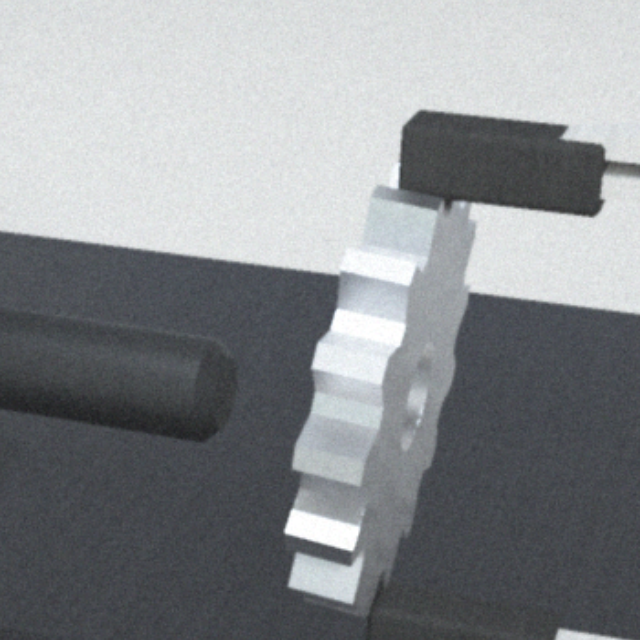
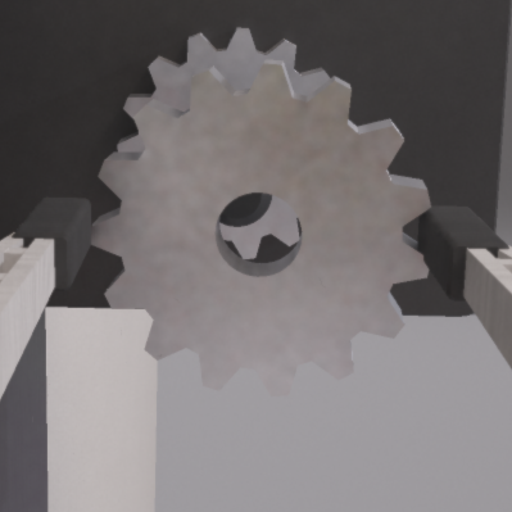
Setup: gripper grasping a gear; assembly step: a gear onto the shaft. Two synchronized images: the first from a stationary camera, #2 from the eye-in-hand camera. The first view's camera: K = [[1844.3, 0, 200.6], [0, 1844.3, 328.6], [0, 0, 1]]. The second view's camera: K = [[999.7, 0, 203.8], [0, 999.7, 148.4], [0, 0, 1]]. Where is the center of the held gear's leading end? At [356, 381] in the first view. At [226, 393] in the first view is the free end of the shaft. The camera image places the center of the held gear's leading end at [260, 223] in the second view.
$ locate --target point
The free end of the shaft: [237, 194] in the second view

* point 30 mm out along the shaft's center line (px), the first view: [479, 434]
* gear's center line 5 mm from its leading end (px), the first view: [398, 391]
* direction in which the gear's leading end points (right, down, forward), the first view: [-0.94, -0.22, 0.27]
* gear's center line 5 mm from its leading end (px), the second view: [259, 231]
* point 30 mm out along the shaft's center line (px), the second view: [239, 240]
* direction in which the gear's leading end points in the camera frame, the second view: [0.11, -0.17, 0.98]
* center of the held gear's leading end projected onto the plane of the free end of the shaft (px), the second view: [257, 201]
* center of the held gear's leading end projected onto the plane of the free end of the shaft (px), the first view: [230, 361]

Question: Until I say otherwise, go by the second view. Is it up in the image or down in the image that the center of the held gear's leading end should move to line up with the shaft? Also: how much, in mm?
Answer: 1 mm up

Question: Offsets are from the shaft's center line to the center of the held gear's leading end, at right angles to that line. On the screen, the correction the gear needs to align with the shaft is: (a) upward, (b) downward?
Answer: (a) upward

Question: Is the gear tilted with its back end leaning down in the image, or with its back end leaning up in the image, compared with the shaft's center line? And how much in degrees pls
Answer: 0.1° up

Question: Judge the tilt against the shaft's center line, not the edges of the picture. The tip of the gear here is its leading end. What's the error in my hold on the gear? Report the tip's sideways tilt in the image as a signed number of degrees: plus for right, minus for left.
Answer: 5.1°

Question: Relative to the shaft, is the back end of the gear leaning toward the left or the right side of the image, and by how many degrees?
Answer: Toward the left side, 5.1 degrees

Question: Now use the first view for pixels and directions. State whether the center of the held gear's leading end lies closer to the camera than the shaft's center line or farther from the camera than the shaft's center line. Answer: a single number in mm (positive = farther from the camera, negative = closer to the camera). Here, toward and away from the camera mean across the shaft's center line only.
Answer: 0
